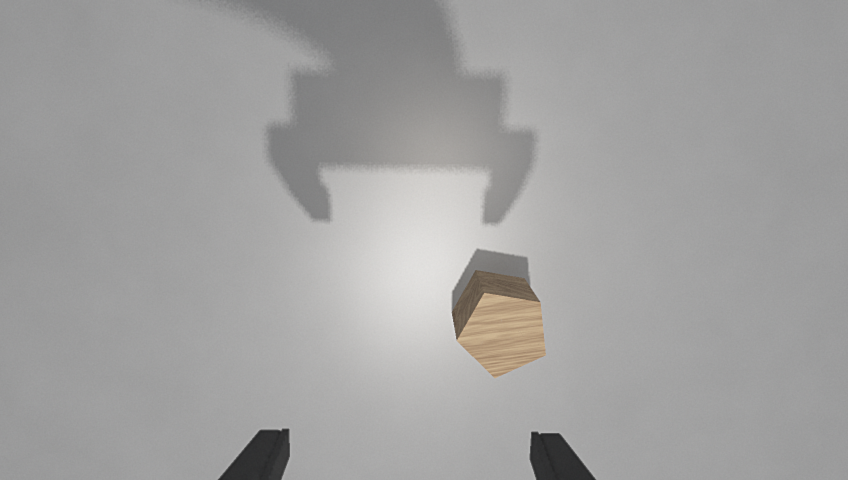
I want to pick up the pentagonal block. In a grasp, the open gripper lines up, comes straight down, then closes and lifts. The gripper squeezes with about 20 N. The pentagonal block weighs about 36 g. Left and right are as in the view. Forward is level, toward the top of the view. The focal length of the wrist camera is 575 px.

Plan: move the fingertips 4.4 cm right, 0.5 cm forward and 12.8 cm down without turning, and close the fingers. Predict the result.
It's held firmly, and lifts cleanly.
